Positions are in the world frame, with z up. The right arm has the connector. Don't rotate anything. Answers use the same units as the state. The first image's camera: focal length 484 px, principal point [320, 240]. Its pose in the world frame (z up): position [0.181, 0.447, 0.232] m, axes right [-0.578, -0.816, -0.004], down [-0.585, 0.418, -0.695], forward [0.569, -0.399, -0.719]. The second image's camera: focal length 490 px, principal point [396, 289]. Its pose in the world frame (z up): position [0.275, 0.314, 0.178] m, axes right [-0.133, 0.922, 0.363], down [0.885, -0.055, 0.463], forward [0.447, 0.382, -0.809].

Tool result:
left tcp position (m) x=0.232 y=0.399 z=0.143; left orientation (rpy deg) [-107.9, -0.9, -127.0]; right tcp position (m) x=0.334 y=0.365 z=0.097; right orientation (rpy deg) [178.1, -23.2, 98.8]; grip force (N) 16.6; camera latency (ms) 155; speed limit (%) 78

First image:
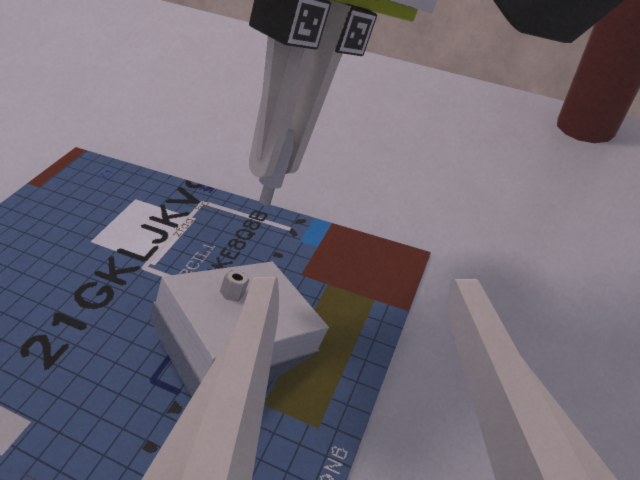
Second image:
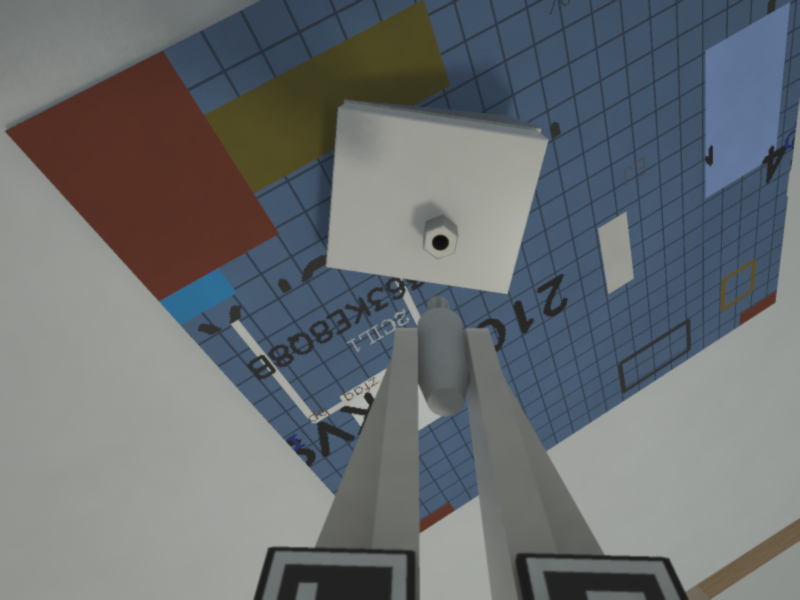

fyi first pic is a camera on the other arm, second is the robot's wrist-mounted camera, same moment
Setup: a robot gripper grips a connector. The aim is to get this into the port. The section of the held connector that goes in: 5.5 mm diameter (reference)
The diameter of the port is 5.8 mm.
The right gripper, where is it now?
x=0.334 y=0.365 z=0.097

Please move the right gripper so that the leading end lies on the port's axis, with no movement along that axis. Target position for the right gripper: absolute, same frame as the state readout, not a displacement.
x=0.334 y=0.366 z=0.098
